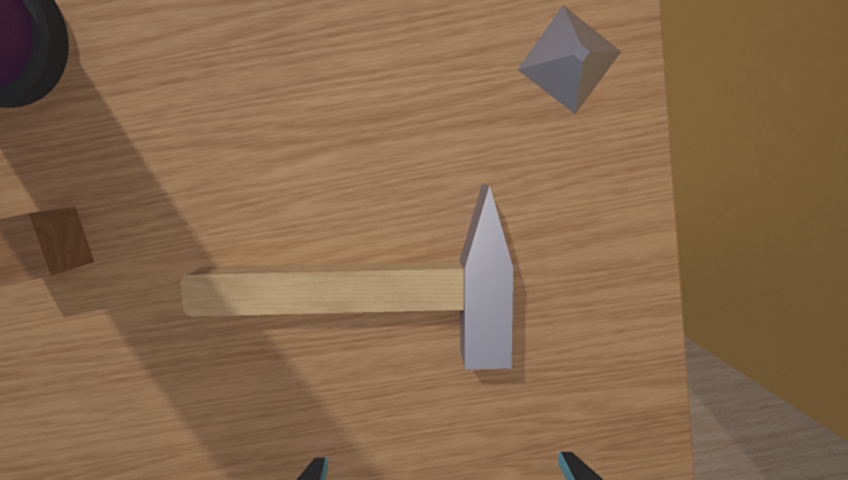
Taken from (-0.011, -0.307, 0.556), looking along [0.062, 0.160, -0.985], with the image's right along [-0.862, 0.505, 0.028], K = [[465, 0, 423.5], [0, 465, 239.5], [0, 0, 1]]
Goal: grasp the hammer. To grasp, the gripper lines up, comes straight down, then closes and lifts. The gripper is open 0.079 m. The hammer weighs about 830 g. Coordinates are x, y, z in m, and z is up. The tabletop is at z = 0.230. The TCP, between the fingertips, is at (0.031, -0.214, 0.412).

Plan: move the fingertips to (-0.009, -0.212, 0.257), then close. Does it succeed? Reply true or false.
true

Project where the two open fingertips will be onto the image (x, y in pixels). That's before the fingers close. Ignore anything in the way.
(421, 287) and (539, 286)

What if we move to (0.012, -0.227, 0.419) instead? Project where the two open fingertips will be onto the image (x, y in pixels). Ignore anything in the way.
(353, 417) and (598, 412)

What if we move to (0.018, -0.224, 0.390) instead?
(353, 391) and (558, 387)
